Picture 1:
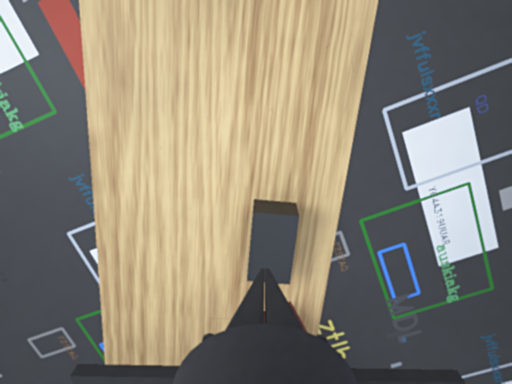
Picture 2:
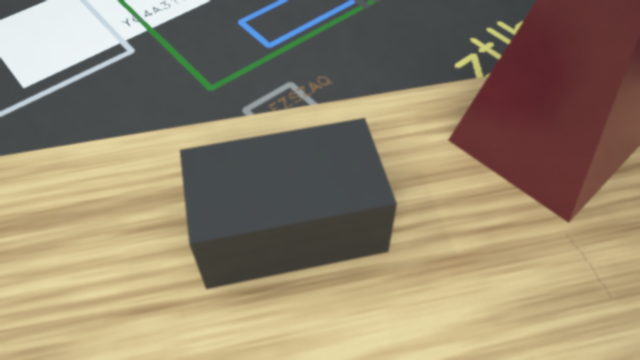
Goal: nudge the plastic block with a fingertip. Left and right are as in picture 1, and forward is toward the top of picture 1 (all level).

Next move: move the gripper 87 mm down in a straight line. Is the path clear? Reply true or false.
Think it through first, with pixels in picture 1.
Path of the gripper's tip: [264, 276] to [265, 210]
Height above the table: 125 mm to 38 mm
Nothing is in the way.
Answer: true
